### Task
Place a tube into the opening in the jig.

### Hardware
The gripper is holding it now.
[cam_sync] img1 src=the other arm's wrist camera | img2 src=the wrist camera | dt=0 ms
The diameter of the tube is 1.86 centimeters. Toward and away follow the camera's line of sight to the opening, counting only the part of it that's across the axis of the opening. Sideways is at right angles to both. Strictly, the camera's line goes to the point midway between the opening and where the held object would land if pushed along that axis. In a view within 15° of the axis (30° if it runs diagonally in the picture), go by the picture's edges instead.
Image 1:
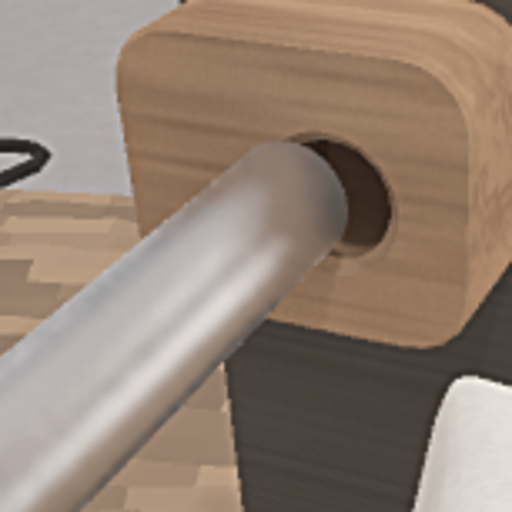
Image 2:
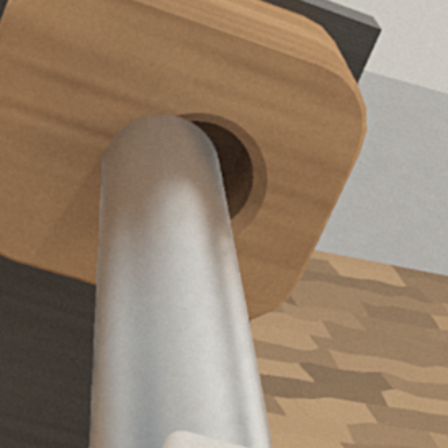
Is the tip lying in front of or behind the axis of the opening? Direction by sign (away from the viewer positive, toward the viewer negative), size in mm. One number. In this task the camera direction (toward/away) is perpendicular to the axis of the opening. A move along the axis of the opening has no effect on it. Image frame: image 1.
+4.1
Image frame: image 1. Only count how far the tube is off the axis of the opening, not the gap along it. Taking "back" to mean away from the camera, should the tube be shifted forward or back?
forward
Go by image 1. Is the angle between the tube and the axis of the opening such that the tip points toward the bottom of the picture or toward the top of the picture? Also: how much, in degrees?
0 degrees
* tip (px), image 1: (291, 200)
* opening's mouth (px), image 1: (327, 206)
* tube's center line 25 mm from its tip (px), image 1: (210, 276)
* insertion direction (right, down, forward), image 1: [0.40, -0.60, 0.70]
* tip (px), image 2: (160, 172)
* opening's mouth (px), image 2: (195, 184)
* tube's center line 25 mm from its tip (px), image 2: (165, 244)
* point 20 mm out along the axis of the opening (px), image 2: (202, 240)
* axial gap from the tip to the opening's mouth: 0.2 mm
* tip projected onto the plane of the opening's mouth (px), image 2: (160, 172)
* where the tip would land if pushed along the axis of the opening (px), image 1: (292, 199)
